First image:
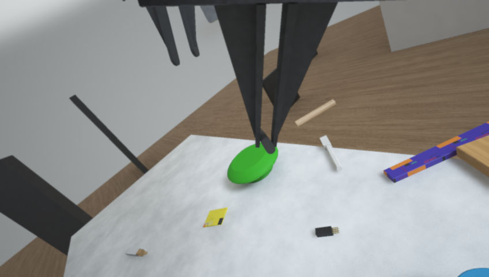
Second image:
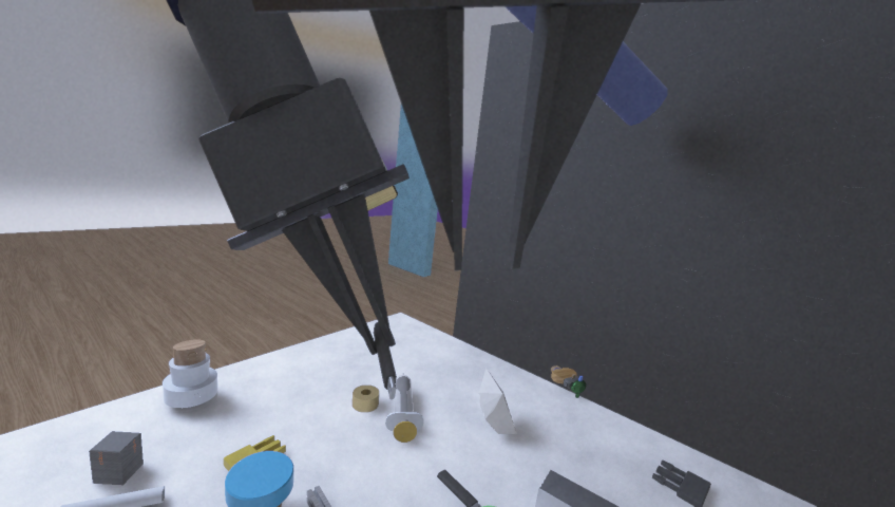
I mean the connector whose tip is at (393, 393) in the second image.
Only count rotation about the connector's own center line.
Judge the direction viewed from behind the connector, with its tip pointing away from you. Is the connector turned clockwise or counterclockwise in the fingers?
counterclockwise
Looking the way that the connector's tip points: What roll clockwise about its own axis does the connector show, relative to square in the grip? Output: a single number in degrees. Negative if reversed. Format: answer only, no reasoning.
-30
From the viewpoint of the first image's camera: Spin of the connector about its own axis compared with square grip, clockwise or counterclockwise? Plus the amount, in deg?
30 degrees counterclockwise
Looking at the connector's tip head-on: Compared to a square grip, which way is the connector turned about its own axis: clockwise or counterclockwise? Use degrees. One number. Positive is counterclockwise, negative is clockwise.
-30
